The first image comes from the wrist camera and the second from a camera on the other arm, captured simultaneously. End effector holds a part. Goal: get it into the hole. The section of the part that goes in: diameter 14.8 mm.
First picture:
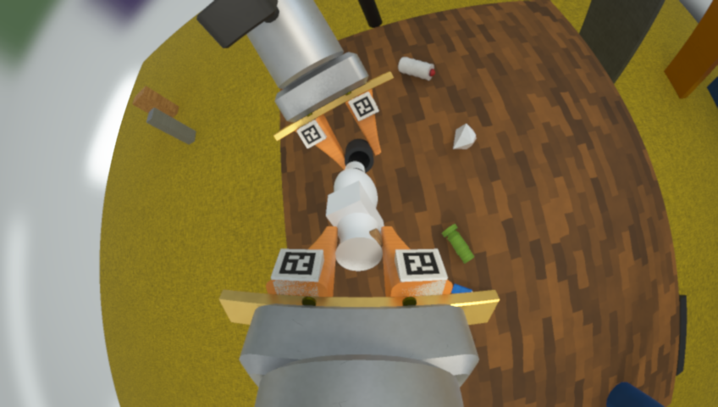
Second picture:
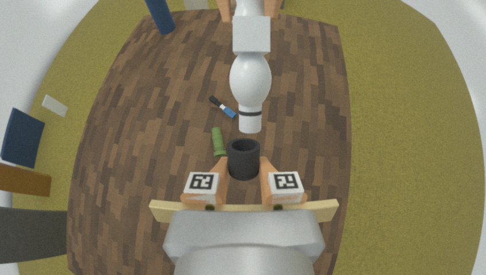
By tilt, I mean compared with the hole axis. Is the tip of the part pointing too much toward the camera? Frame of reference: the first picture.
Yes
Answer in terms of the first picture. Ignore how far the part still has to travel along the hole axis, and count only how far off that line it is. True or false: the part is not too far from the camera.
False
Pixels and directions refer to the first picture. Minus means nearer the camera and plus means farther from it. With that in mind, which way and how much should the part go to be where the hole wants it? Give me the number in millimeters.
-2.8 mm
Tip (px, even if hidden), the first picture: [354, 170]
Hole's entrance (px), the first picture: [359, 161]
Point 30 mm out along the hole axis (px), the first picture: [359, 177]
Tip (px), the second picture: [250, 129]
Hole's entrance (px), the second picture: [243, 145]
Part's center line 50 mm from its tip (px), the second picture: [250, 53]
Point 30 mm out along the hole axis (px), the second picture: [243, 102]
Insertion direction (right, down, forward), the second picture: [0.01, 0.90, 0.44]
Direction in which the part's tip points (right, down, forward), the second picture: [0.00, 0.92, 0.39]
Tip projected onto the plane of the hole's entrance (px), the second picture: [249, 144]
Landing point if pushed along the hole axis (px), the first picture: [354, 164]
